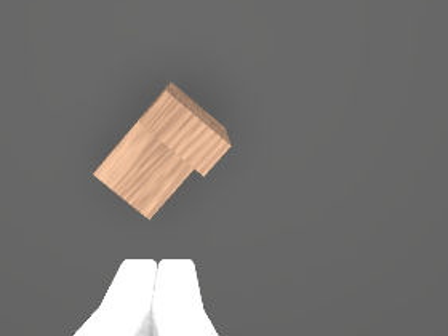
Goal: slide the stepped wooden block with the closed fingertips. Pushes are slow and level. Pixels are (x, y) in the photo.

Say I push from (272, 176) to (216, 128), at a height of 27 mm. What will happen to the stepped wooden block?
It slides, and turns counterclockwise by about 20° (seen from above).
